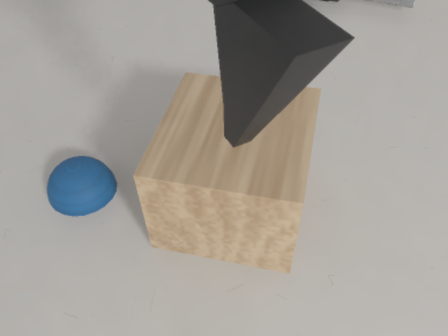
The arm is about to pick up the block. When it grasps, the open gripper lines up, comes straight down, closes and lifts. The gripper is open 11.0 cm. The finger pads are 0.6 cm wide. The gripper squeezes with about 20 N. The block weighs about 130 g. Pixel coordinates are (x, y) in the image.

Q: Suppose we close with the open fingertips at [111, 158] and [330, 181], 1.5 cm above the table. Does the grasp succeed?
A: Yes
